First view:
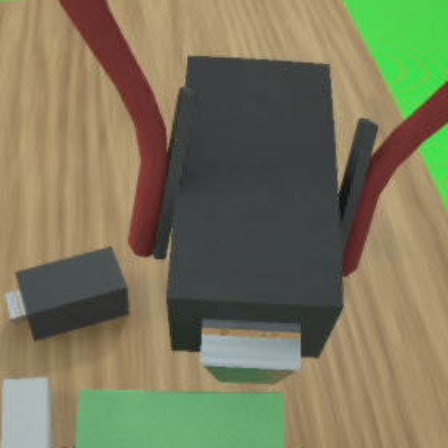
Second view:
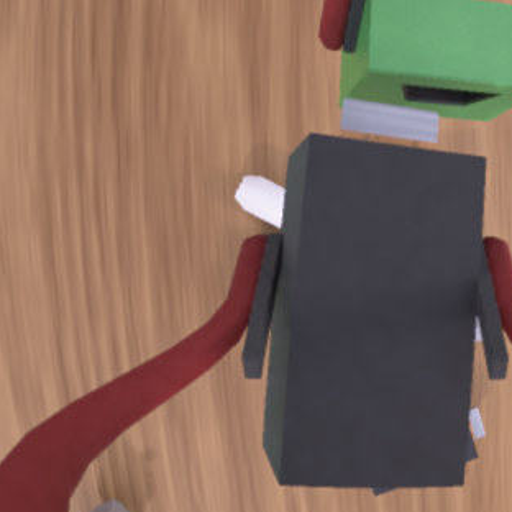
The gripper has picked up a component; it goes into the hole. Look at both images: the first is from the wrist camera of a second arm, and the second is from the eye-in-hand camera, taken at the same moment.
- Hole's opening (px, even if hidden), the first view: (177, 407)
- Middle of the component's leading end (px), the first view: (248, 375)
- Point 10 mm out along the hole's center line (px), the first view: (178, 356)
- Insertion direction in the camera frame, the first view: [-0.01, 0.91, -0.42]
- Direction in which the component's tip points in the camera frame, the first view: [-0.06, 0.90, -0.42]
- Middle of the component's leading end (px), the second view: (384, 110)
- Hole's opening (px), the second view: (443, 96)
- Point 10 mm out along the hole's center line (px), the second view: (443, 147)
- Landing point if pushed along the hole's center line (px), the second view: (385, 84)
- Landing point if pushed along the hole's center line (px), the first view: (249, 402)

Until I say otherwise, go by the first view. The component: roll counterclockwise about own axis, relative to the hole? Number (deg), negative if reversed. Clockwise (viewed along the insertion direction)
-1

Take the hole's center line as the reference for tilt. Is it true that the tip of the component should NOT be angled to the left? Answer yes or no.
yes

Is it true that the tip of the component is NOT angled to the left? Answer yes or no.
no

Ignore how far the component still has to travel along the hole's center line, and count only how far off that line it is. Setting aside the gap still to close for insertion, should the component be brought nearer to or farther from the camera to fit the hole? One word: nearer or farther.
farther

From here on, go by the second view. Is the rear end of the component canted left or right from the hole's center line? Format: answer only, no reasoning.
Left

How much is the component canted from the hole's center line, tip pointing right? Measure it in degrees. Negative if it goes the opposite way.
3

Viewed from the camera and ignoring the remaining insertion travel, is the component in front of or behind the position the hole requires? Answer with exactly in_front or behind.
in_front
